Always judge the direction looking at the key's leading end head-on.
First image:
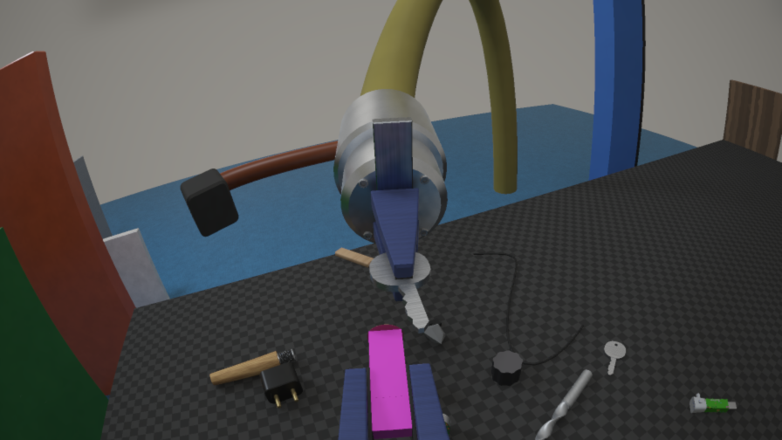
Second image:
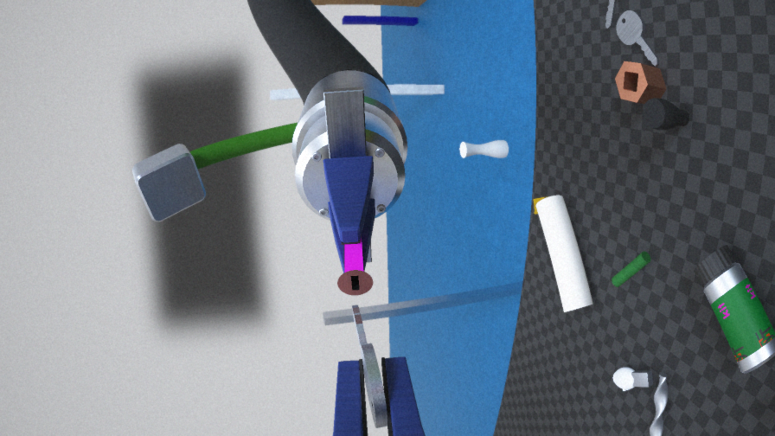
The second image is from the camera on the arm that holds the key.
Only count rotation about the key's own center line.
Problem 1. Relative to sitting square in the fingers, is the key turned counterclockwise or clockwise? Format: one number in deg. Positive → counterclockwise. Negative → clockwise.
0

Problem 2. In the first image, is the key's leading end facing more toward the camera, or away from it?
Toward

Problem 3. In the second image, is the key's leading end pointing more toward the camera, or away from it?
Away
